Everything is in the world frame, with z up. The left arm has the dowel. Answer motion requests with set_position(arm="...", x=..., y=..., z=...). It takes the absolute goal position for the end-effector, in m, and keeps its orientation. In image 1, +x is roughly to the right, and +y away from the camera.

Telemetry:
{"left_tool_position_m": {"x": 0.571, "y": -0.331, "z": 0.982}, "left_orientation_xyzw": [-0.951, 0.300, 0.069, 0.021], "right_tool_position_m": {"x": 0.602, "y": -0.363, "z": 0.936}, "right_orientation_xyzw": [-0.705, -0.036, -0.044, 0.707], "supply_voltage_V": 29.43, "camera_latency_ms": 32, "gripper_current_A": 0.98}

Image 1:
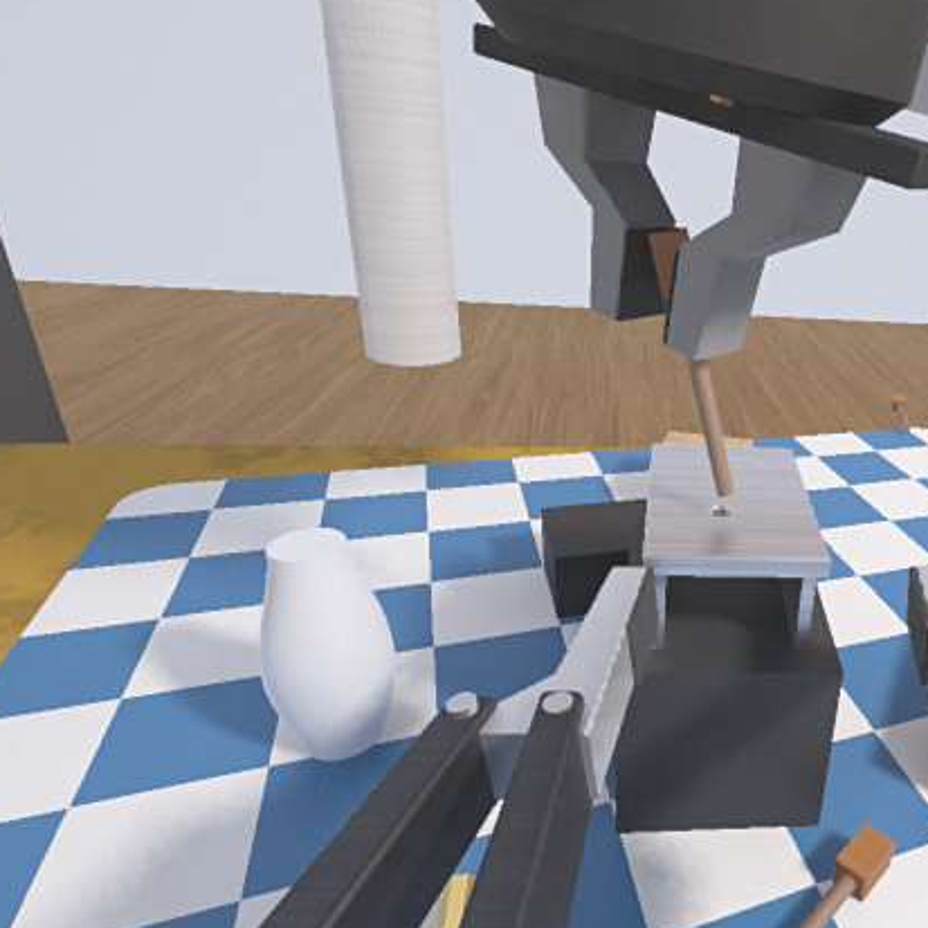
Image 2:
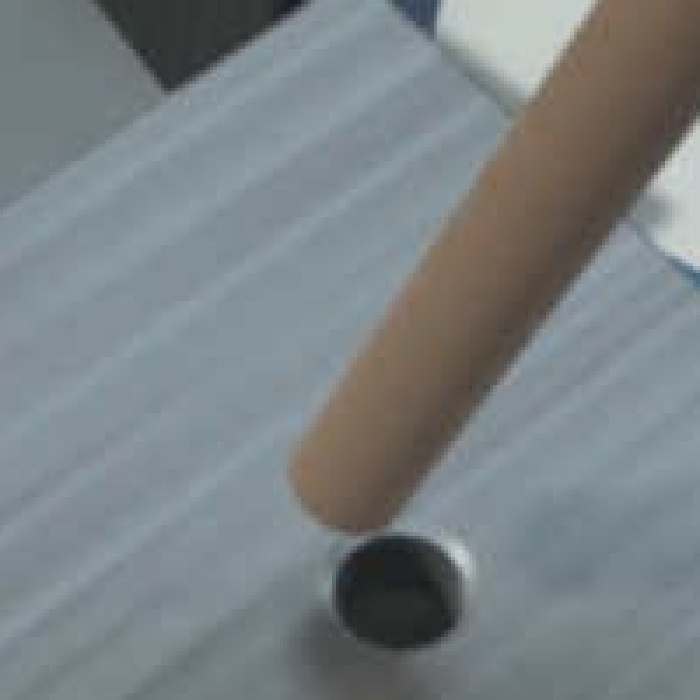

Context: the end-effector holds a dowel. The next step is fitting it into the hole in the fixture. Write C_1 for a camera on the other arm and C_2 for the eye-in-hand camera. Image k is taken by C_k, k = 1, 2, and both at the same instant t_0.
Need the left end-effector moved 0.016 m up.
set_position(arm="left", x=0.571, y=-0.331, z=0.998)
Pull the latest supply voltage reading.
29.43 V
